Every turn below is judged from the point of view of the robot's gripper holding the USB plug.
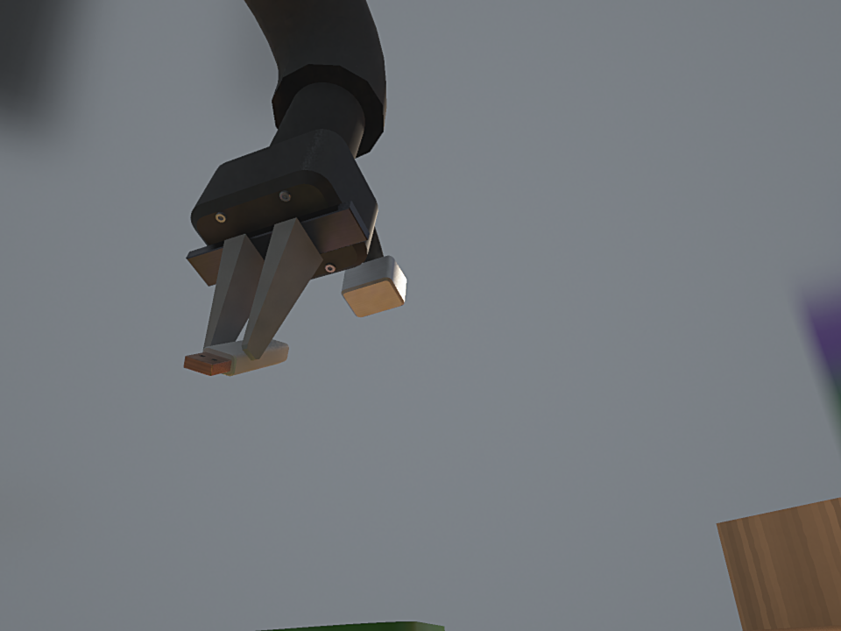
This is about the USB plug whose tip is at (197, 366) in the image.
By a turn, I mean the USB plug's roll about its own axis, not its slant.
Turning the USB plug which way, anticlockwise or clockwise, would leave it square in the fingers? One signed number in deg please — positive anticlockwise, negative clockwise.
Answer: -27
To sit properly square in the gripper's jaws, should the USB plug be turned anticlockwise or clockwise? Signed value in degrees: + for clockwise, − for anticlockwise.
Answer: 27
